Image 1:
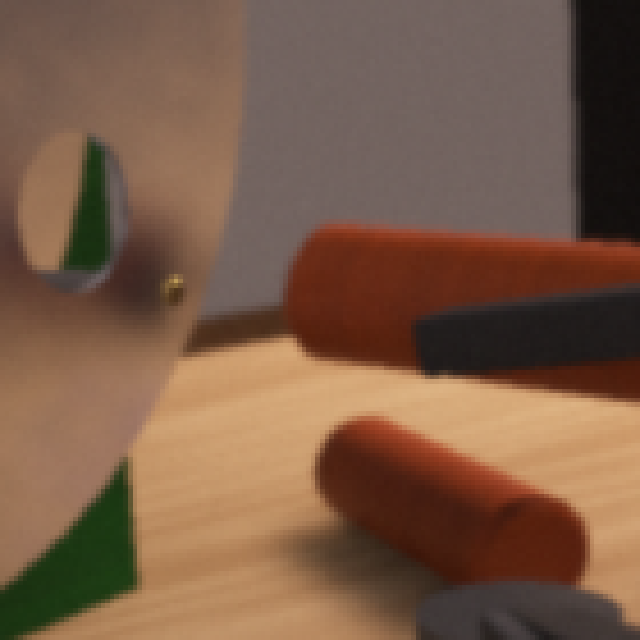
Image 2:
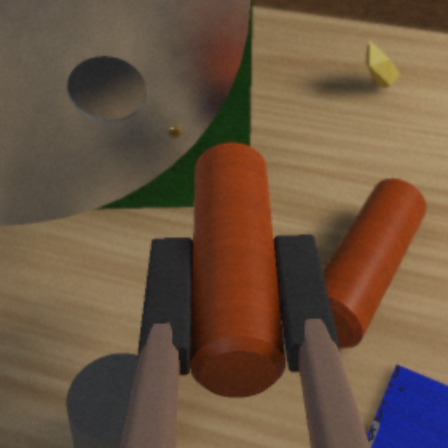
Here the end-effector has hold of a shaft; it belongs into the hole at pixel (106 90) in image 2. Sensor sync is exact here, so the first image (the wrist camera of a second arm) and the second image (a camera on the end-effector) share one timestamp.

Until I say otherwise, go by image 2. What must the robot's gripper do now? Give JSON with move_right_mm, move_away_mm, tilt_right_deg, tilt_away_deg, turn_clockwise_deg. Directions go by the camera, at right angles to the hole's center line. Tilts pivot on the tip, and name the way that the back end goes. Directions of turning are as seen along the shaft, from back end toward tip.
{"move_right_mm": -37.7, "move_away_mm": -13.5, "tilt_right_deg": 0, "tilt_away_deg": -3, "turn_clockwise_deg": 0}
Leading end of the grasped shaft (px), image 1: (317, 290)
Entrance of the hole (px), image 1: (75, 212)
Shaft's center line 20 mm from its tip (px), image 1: (433, 303)
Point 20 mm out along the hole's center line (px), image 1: (184, 214)
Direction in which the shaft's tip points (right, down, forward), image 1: [-0.66, -0.14, 0.74]
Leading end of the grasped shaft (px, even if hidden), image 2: (230, 166)
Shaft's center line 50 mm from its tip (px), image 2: (235, 307)
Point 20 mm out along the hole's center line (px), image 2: (98, 130)
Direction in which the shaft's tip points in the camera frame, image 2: [-0.03, -0.55, 0.83]
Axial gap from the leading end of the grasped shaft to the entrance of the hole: 15 mm
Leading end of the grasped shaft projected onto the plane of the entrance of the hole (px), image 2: (229, 136)
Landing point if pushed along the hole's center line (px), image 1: (239, 286)

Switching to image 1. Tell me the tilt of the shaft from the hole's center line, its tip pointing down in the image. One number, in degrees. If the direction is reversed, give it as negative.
-3

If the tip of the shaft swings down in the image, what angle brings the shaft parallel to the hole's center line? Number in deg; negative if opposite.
3
